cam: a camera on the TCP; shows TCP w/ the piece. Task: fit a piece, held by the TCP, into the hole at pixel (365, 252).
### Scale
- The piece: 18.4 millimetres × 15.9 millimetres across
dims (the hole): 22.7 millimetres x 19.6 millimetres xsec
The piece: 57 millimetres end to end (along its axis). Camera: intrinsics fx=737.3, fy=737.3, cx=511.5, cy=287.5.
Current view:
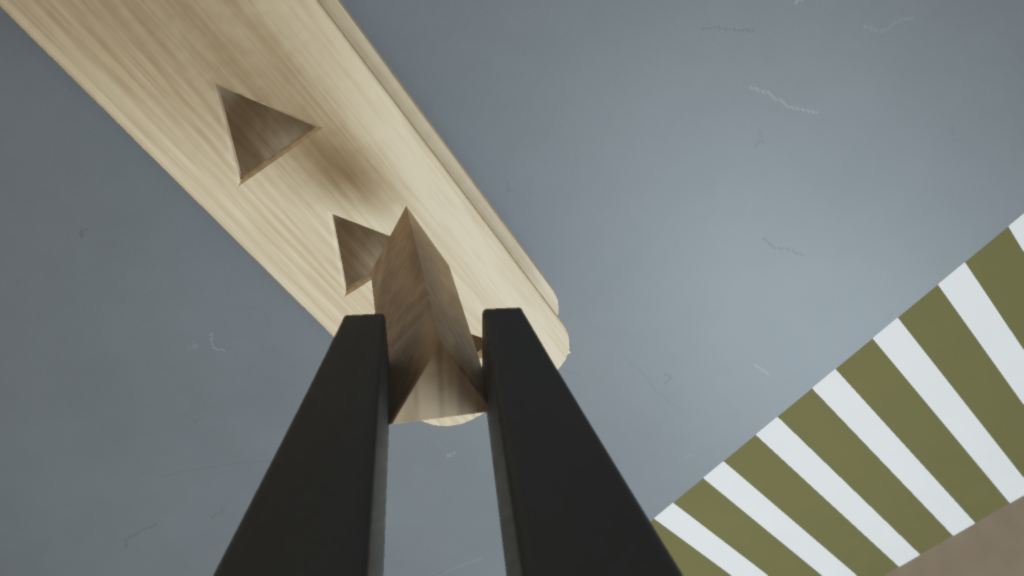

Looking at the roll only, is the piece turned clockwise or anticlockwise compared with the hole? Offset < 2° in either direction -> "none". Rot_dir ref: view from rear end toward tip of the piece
clockwise
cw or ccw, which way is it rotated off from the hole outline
cw
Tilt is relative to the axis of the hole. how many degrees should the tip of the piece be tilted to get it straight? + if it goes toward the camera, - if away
+5°
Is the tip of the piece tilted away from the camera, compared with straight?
Yes
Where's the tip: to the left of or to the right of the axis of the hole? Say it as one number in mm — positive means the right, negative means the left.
10.3
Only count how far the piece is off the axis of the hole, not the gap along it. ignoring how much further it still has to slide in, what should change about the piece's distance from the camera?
make it farther
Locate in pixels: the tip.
(408, 247)
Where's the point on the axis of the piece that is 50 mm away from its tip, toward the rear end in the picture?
(436, 369)
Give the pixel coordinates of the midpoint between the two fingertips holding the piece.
(435, 344)
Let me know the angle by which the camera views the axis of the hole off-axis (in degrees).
30°
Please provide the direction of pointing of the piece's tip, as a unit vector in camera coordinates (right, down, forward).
[-0.22, -0.47, 0.86]
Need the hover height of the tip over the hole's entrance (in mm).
13.3 mm
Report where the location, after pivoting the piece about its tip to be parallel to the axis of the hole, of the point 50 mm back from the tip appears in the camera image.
(407, 387)
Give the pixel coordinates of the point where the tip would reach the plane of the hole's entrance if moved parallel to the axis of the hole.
(409, 221)
